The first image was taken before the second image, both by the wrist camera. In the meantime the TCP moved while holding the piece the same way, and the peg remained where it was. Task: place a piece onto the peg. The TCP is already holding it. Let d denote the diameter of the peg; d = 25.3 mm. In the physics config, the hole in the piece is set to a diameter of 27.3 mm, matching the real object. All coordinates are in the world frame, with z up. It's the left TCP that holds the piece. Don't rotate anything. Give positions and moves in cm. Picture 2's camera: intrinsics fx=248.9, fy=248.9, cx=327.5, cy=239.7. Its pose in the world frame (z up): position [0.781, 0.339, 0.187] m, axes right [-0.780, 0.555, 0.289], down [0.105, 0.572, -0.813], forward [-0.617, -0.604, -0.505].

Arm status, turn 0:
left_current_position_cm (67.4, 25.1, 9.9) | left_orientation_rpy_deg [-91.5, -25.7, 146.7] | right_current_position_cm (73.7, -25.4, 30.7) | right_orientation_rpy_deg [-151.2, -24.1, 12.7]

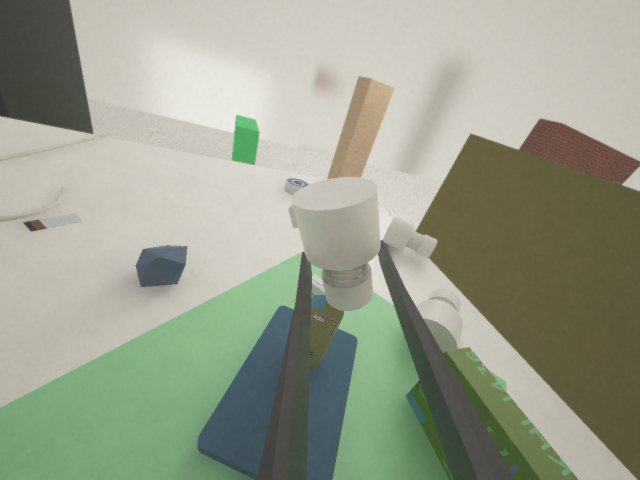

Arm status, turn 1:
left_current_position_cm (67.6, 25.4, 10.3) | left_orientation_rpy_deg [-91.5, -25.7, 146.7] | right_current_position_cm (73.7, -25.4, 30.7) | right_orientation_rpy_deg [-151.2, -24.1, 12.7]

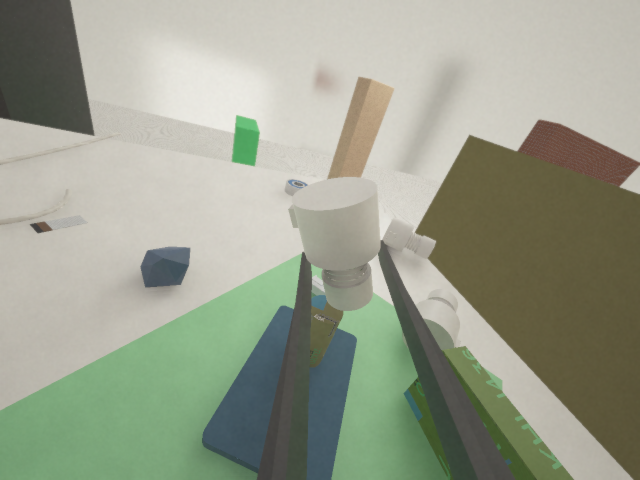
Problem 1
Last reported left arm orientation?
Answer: [-91.5, -25.7, 146.7]
